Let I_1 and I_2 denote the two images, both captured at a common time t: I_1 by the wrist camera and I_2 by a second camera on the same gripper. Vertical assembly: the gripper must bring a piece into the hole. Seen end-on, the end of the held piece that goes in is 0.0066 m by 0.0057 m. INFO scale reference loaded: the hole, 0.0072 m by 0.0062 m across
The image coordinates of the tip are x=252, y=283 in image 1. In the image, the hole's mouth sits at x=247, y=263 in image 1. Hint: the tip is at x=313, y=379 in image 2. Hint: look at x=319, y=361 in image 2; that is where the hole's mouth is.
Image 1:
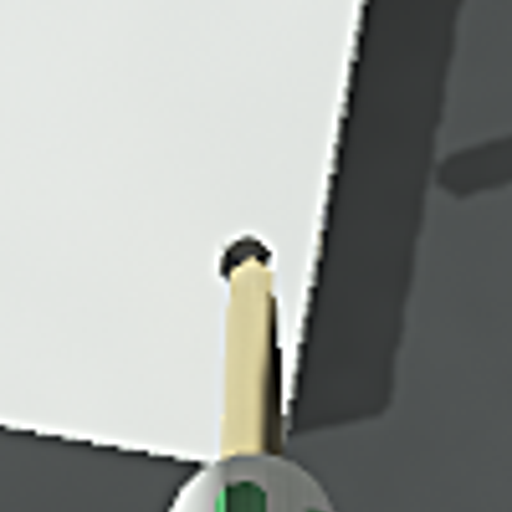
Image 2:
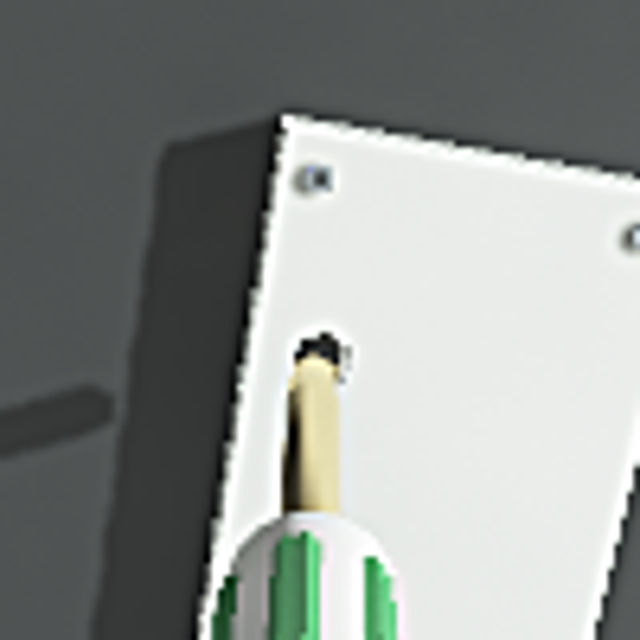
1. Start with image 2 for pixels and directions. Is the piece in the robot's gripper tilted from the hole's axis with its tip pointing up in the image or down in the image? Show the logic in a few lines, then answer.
Tip at x=313, y=379
50 mm back along its center line: x=310, y=534
If it were straight, that would be at x=316, y=494
The difference has a component of 40.8 px down in the image
At about 9.7 px/mm, that's 40.8 / 9.7 = 4.2 mm
Its back end leans asin(4.2 / 50) = 5° that way, so its tip points up in the image
Final answer: up

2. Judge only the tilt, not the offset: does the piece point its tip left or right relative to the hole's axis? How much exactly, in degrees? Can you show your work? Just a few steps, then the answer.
Tip at x=313, y=379
50 mm back along its center line: x=310, y=534
If it were straight, that would be at x=316, y=494
The difference has a component of 6.2 px left
At about 10.09 px/mm, that's 6.2 / 10.09 = 0.6 mm
Its back end leans asin(0.6 / 50) = 1° that way, so its tip points right
Final answer: 1 degree right
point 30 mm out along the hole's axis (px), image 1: x=243, y=377
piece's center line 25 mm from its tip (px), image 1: x=252, y=363
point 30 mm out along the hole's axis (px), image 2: x=321, y=420
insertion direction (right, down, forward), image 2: [0.01, -0.37, 0.93]
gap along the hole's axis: 7.2 mm
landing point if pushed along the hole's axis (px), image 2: x=313, y=366
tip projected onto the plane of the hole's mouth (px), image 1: x=253, y=258
